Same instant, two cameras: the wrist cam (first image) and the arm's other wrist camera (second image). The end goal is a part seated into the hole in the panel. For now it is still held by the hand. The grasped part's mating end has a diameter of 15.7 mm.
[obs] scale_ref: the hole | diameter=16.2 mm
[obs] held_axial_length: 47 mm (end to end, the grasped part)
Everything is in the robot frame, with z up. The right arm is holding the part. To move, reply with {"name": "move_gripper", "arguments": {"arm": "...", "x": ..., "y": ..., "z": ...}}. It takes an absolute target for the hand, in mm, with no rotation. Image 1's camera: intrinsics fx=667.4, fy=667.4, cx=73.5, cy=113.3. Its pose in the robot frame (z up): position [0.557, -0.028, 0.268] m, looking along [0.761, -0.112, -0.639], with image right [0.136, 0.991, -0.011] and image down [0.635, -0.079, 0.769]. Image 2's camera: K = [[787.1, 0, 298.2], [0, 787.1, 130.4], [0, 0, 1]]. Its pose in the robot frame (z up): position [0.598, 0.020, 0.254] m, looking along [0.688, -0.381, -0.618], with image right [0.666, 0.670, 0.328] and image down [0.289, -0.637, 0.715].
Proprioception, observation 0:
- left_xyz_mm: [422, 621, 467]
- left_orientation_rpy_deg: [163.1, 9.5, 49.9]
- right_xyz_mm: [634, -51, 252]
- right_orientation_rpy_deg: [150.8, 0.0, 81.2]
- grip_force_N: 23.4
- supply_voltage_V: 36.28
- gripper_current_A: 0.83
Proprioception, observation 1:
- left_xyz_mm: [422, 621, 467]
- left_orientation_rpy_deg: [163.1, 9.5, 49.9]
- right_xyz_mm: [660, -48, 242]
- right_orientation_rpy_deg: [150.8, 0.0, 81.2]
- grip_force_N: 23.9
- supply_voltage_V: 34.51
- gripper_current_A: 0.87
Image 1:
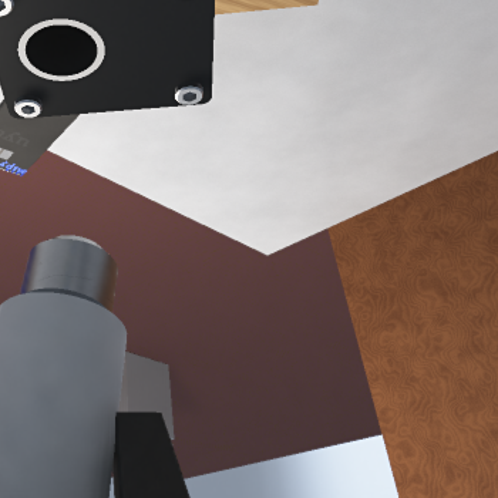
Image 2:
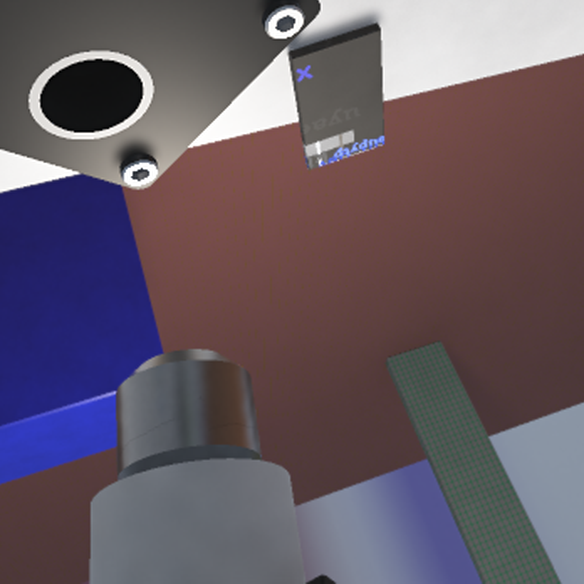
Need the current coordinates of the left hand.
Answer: [422, 621, 467]
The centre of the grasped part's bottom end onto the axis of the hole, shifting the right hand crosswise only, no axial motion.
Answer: {"name": "move_gripper", "arguments": {"arm": "right", "x": 660, "y": -52, "z": 242}}
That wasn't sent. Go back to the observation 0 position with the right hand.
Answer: {"name": "move_gripper", "arguments": {"arm": "right", "x": 634, "y": -51, "z": 252}}
